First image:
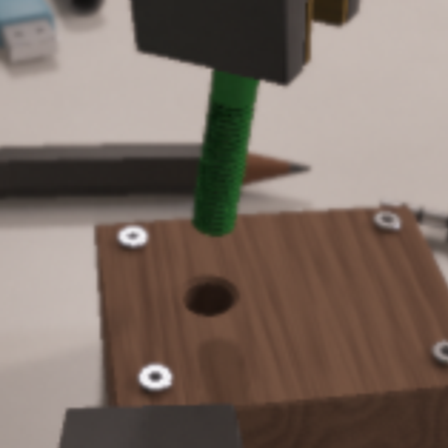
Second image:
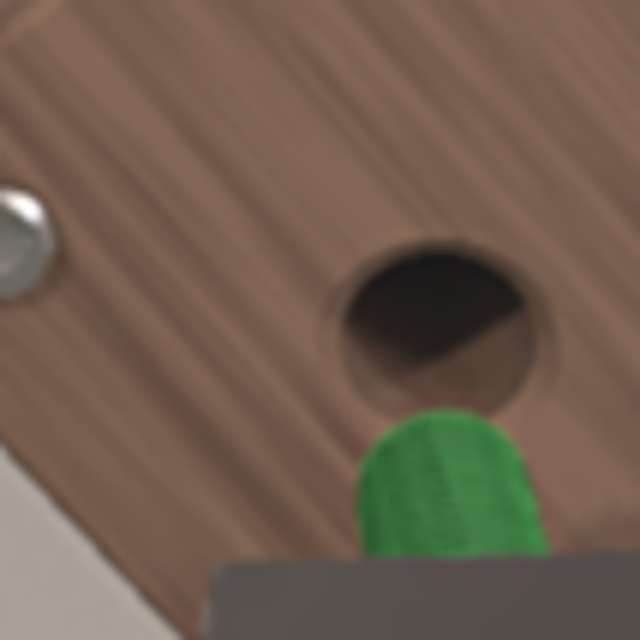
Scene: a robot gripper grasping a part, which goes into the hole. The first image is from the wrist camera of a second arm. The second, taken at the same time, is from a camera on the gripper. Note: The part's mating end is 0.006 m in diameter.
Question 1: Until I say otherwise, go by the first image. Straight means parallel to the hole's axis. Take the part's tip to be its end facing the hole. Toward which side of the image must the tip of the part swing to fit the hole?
Right
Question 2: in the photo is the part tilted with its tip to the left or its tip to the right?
left
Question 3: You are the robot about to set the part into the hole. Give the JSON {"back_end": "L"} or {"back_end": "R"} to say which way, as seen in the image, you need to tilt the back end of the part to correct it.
{"back_end": "L"}
